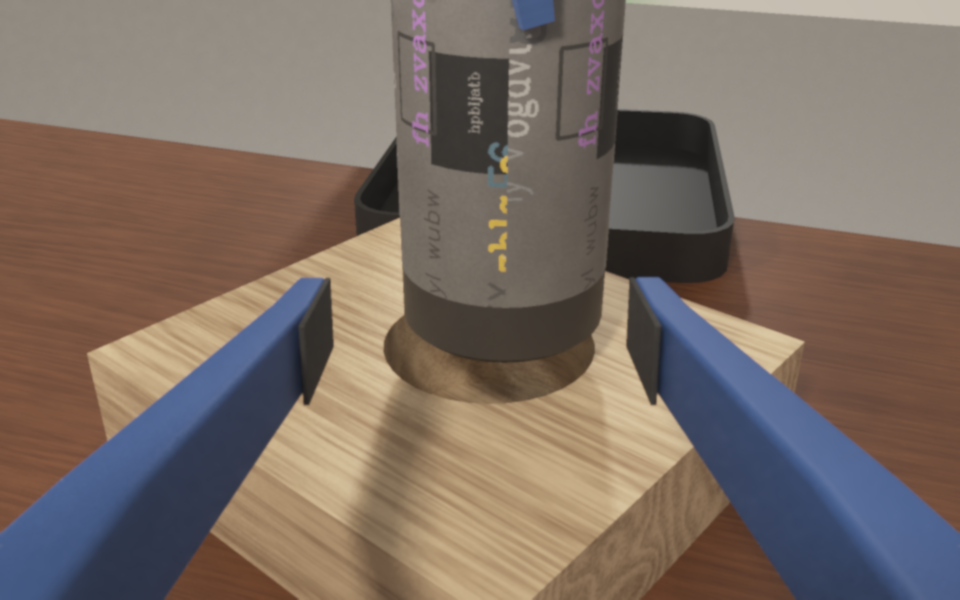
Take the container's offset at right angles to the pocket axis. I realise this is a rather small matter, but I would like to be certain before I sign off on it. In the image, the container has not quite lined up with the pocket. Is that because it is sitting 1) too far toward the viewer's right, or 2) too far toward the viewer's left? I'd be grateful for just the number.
1

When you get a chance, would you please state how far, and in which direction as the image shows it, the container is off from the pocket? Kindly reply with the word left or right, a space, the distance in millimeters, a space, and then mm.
right 4 mm

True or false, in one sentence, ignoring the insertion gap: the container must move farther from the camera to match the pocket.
True, it must move farther from the camera.
